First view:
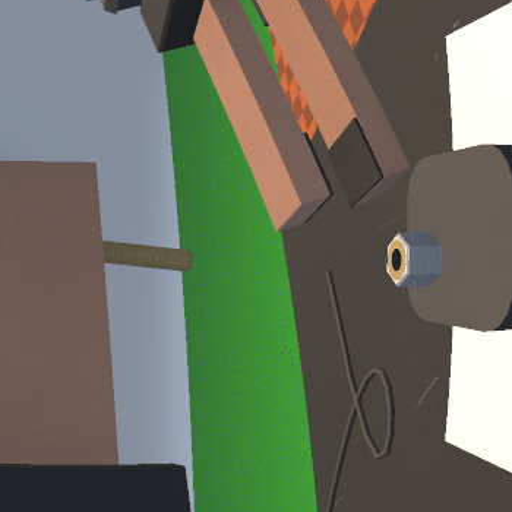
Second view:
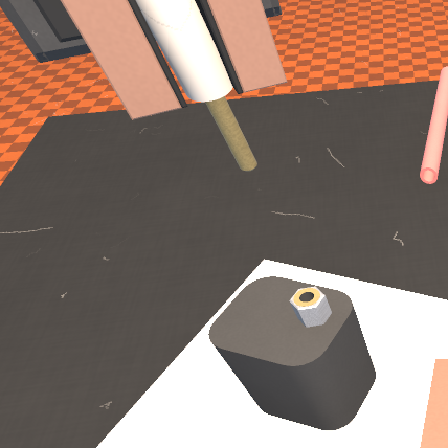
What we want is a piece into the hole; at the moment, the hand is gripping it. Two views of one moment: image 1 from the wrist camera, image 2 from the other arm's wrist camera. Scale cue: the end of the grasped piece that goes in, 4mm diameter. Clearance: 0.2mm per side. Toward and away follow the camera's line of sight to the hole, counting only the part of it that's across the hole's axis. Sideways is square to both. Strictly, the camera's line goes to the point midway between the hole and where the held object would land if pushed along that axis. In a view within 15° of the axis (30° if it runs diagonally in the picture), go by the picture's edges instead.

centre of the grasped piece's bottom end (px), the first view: (191, 261)
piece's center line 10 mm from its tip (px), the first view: (137, 255)
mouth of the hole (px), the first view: (396, 259)
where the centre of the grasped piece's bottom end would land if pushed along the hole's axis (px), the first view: (396, 259)
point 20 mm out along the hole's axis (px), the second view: (283, 243)
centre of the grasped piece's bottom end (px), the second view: (249, 167)
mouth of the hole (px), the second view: (306, 297)

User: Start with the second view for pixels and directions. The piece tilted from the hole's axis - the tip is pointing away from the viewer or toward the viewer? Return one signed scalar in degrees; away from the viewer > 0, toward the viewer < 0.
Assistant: 5.3

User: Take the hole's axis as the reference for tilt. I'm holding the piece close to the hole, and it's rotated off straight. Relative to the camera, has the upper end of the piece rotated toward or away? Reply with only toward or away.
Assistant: toward

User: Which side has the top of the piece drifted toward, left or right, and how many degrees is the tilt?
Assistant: Left, 3.0°
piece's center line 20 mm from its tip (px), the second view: (204, 78)
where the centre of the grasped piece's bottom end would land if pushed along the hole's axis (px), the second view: (306, 297)
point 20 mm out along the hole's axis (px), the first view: (303, 261)
